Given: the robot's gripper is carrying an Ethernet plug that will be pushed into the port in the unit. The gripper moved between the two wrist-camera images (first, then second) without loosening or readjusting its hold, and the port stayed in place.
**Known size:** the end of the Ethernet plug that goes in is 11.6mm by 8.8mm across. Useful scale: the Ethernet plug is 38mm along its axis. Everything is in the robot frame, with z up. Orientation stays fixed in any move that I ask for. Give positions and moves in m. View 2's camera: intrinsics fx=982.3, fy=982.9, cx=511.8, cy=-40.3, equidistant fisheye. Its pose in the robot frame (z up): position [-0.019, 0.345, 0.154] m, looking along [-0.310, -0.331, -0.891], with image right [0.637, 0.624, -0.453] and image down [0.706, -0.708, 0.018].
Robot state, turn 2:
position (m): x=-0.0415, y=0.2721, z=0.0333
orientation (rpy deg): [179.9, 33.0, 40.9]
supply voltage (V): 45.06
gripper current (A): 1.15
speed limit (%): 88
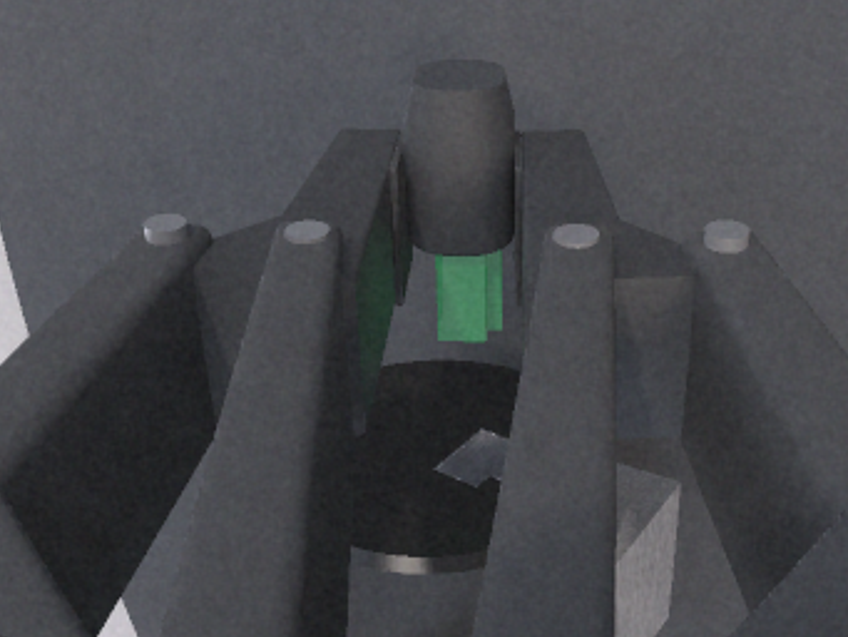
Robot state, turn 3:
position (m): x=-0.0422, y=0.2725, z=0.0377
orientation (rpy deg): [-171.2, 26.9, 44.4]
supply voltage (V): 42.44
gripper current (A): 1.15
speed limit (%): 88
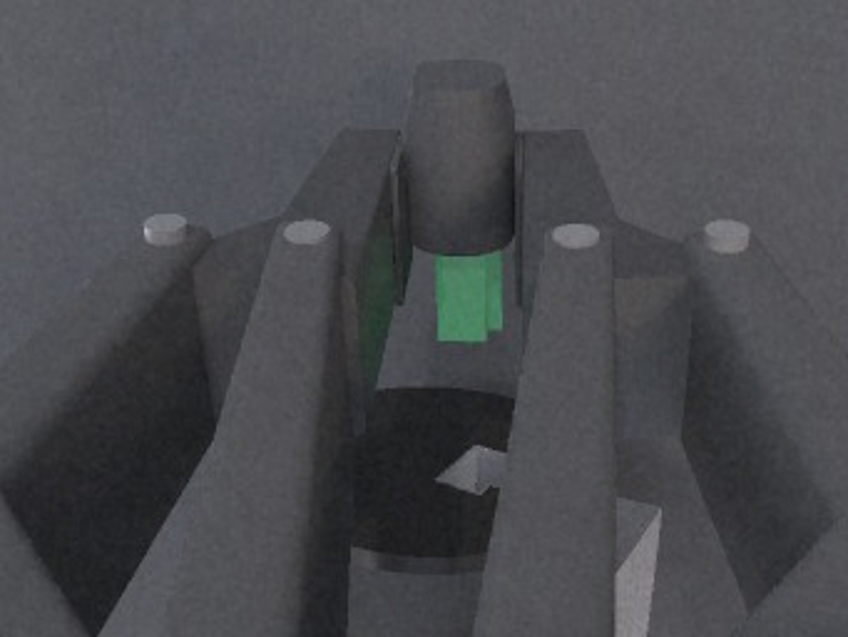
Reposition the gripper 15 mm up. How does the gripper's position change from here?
x=0.0000, y=0.0000, z=0.0150
